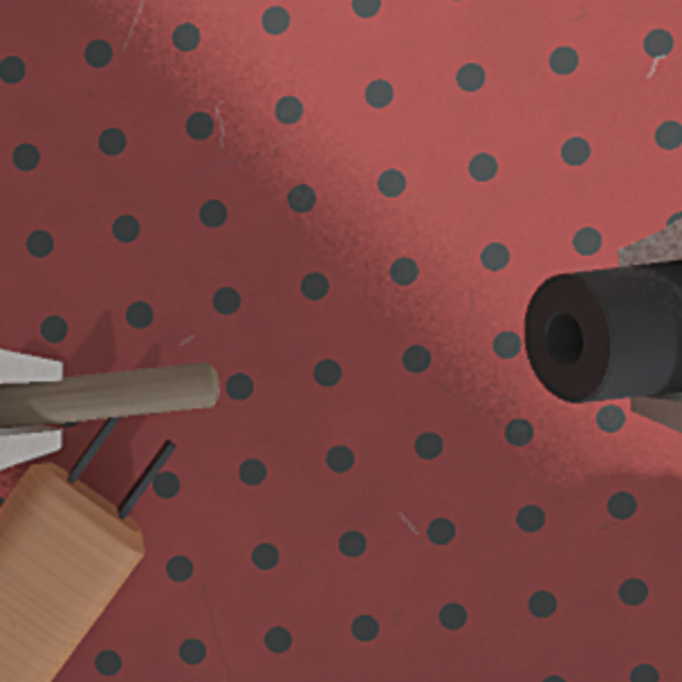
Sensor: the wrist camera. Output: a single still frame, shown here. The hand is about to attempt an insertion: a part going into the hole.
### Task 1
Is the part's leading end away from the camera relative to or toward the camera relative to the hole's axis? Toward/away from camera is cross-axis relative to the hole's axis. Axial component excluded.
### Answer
toward
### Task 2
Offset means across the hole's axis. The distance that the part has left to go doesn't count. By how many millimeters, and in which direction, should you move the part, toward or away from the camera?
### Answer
5.3 mm away from the camera
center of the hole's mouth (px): (563,339)
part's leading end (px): (215,383)
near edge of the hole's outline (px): (582,336)
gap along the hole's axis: 47.4 mm
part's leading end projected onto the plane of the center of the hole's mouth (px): (592,340)
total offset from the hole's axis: 5.3 mm
